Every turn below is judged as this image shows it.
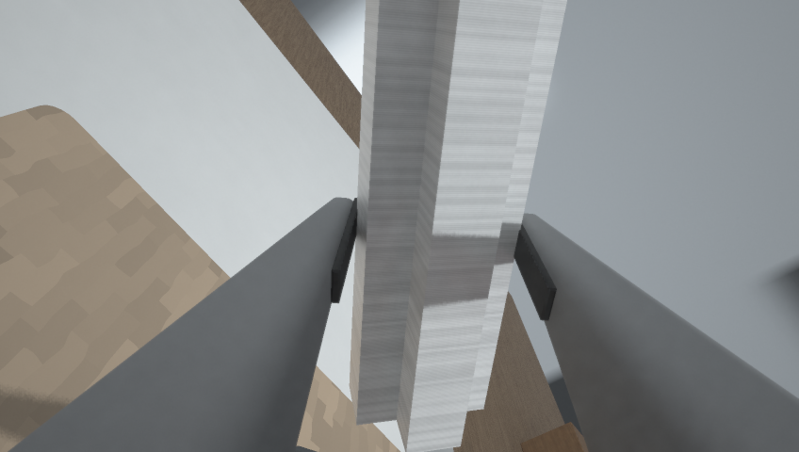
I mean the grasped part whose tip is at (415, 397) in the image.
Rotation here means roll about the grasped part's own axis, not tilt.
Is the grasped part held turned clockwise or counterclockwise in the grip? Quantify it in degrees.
Counterclockwise, 15 deg

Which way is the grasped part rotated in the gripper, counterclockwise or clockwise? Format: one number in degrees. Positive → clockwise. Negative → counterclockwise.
-15
